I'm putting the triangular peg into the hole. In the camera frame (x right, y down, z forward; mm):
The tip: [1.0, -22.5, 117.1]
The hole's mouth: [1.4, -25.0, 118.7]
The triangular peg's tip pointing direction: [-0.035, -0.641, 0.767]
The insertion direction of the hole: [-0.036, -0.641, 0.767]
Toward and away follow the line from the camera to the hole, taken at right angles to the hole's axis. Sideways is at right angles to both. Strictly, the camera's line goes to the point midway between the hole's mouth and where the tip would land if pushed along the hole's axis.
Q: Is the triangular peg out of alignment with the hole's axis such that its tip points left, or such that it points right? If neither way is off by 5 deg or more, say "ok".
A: ok

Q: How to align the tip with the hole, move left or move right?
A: right

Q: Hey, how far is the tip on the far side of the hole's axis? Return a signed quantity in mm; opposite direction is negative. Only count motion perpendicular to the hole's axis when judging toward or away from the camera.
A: +0.8
